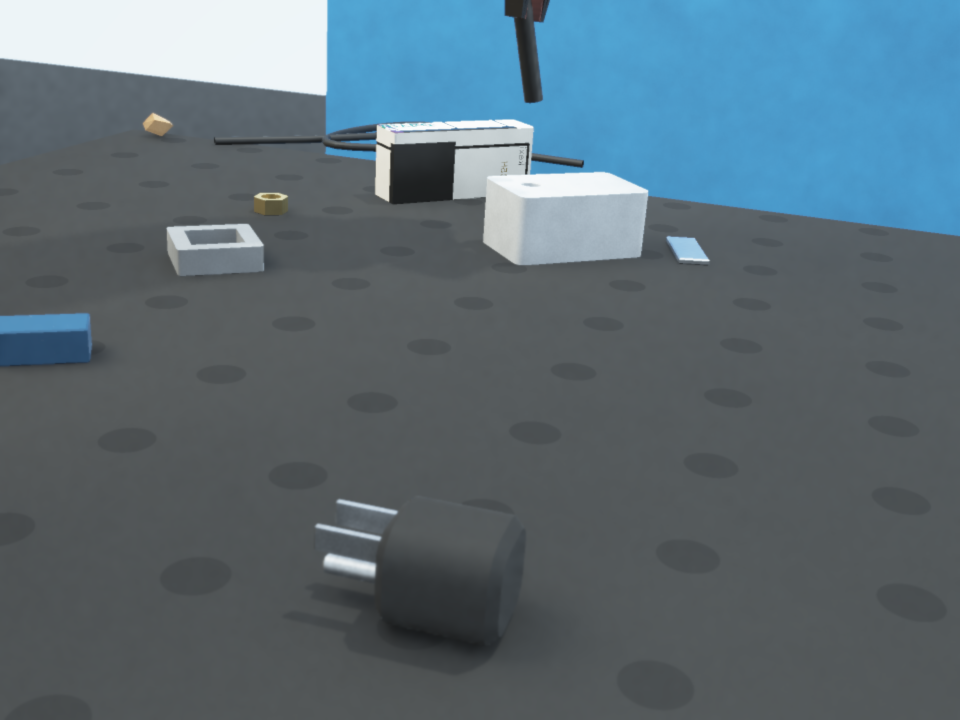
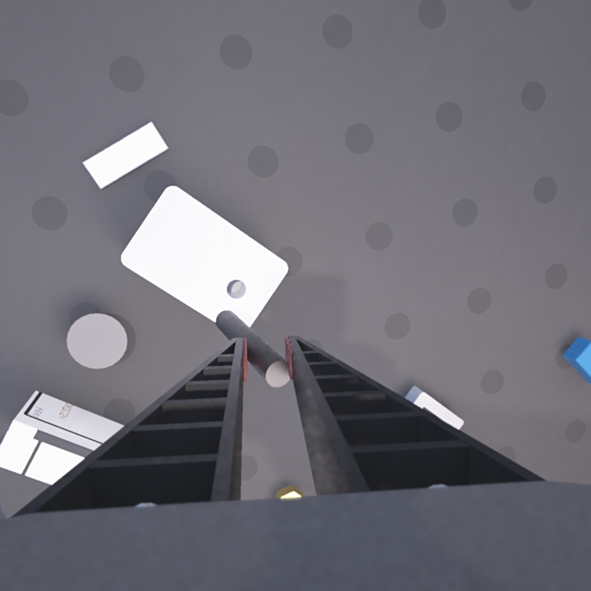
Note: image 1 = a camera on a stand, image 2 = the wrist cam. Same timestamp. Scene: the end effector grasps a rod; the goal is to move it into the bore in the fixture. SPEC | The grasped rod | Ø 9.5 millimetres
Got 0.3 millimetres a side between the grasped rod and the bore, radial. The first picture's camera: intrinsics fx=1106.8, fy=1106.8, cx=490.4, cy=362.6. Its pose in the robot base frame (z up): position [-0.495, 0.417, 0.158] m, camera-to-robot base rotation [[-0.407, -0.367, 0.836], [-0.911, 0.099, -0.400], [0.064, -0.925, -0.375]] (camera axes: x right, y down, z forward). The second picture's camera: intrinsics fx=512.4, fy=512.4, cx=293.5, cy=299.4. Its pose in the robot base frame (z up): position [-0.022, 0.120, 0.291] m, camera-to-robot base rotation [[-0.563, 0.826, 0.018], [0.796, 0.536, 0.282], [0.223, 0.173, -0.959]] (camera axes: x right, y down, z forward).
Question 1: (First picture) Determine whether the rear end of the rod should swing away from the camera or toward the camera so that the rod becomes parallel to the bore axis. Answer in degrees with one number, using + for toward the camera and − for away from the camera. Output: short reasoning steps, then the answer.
If it were straight, the rod would be seen about 81° from end-on
It's seen about 74° from end-on
Its rear end leans 81 - 74 = 7° toward the camera, so its tip points away from the camera
Final answer: -7

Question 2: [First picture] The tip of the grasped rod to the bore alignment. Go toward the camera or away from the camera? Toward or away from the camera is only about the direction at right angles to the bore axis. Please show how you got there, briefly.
Tip at [533, 100], bore at [531, 184]
Gap along the axis ≈ 39.8 mm
Pushed straight in, it lands at [527, 179]
Its miss has a component of 5.0 px away from the camera
Scale that way ≈ 0.44 px/mm
Offset = 5.0 / 0.44 = 11.4 mm
Final answer: toward

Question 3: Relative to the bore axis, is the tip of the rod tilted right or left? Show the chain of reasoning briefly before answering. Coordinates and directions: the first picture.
Tip at [533, 100]
30 mm back along its center line: [526, 39]
If it were straight, that would be at [538, 37]
The difference has a component of 12.1 px left
At about 2.06 px/mm, that's 12.1 / 2.06 = 5.9 mm
Its rear end leans asin(5.9 / 30) = 11° that way, so its tip points right
Final answer: right
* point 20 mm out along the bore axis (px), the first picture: [534, 144]
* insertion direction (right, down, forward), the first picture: [-0.06, 0.92, 0.37]
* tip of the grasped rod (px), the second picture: [226, 320]
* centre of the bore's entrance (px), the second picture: [236, 289]
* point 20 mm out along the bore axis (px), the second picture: [241, 295]
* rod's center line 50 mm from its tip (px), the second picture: [269, 364]
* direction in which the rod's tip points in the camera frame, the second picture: [-0.42, -0.27, 0.87]
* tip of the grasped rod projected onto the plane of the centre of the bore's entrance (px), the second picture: [218, 303]
